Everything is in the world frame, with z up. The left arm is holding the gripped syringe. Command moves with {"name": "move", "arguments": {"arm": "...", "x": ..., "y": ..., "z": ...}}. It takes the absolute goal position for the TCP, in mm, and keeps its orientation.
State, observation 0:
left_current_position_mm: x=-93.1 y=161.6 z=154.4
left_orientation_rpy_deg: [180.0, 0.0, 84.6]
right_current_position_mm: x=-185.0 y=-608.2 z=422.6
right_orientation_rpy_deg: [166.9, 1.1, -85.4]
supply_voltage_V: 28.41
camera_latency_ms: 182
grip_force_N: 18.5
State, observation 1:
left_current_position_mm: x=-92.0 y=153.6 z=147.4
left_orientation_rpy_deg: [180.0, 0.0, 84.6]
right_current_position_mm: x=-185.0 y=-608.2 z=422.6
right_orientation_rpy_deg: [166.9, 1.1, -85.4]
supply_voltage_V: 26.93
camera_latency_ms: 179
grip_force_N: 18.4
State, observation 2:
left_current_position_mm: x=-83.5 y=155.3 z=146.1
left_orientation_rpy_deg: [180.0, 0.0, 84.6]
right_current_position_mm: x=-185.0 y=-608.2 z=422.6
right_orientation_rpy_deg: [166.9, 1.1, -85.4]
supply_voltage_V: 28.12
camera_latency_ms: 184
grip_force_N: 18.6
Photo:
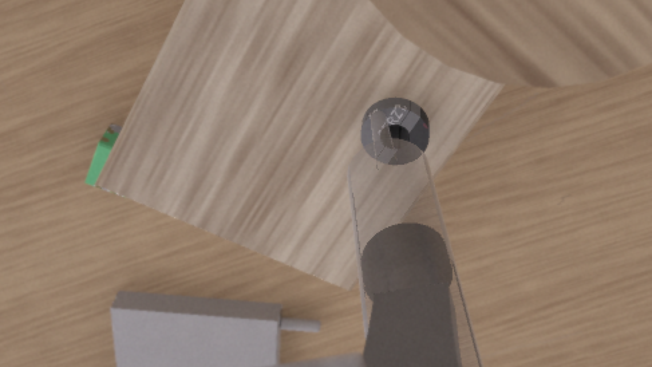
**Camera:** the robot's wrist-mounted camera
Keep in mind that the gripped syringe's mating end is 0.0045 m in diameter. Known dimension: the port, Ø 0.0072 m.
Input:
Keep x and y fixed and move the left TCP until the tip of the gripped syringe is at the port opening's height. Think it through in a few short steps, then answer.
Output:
Now at x=-83.5 y=155.3 z=146.1
Move by x=0.0 y=0.0 z=-1.2
x: -83.5 + 0.0 = -83.5
y: 155.3 + 0.0 = 155.3
z: 146.1 - 1.2 = 144.9
So: {"name": "move", "arguments": {"arm": "left", "x": -83.5, "y": 155.3, "z": 144.9}}
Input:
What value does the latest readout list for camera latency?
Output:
184 ms
